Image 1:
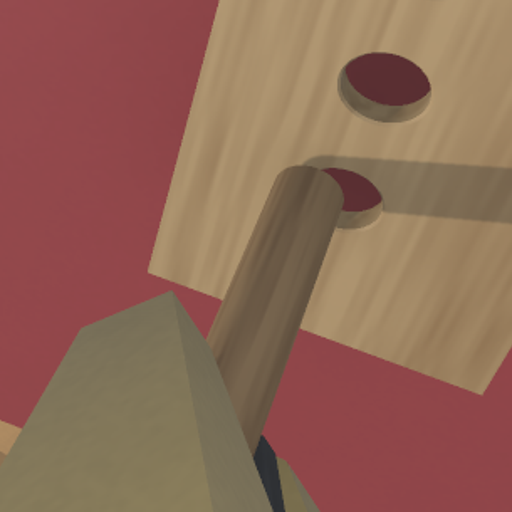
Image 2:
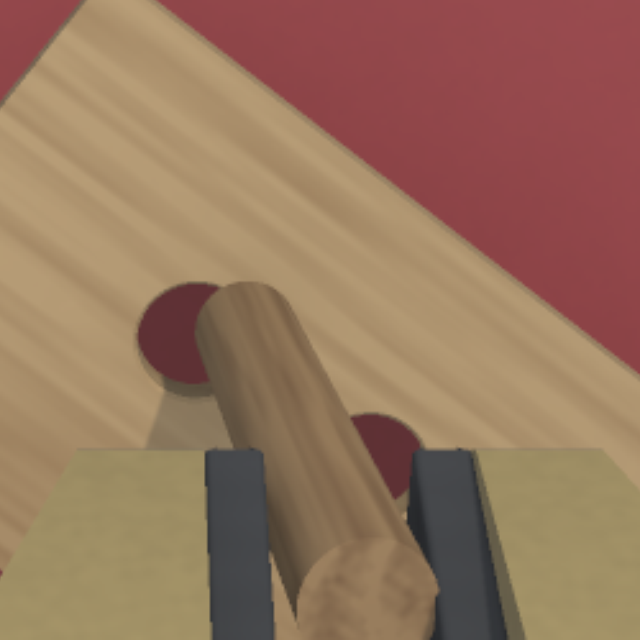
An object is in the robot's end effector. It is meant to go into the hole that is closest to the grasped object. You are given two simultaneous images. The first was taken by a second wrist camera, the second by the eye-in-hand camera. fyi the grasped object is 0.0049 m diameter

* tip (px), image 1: (308,193)
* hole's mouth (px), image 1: (340,201)
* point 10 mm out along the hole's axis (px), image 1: (312,307)
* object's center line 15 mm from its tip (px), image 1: (246,349)
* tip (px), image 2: (245,330)
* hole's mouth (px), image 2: (196,342)
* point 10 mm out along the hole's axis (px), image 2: (206,425)
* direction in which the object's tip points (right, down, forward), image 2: [-0.10, -0.12, 0.99]
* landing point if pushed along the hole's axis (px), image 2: (243,320)
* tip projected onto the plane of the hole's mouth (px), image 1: (312,179)
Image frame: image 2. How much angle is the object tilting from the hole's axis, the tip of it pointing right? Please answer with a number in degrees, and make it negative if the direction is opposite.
-5
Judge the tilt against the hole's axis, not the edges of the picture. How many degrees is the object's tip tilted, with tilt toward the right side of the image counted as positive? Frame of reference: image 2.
-5°
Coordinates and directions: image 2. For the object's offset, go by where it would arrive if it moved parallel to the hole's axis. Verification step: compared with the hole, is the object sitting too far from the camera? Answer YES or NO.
NO
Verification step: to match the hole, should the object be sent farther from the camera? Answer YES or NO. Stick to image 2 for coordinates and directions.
YES
